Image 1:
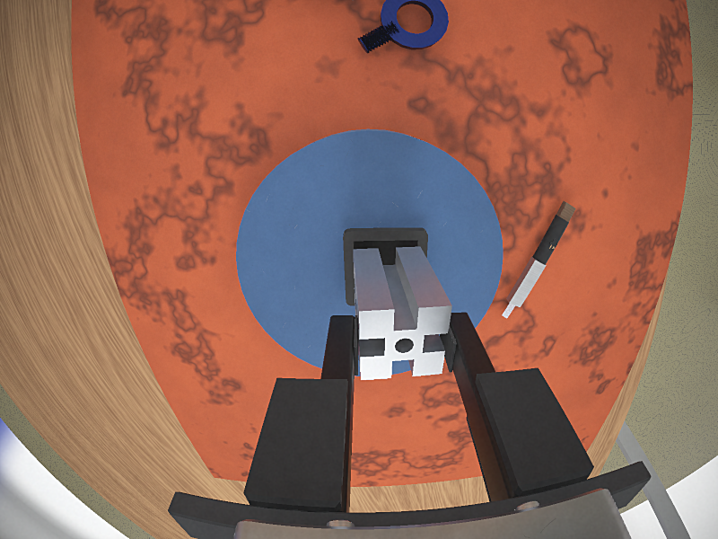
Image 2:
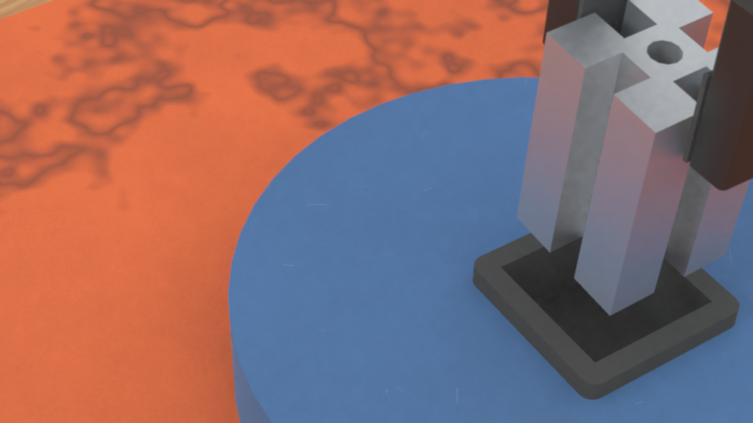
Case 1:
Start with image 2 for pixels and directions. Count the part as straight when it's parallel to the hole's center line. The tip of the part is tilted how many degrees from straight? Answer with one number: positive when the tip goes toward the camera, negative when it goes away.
-3.4°

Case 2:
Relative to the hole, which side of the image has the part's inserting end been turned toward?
Left

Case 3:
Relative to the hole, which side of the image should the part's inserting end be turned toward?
Right

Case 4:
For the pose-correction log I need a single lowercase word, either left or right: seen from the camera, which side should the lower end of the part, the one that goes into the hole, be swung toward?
right

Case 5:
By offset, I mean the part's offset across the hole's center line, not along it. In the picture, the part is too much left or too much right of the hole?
Too much right

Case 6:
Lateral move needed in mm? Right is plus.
-1.1 mm

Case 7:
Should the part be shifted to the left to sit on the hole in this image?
Yes

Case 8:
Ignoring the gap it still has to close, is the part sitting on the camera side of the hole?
No

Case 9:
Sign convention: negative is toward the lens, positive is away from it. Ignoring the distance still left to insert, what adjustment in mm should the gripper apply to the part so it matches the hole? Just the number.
-1.7
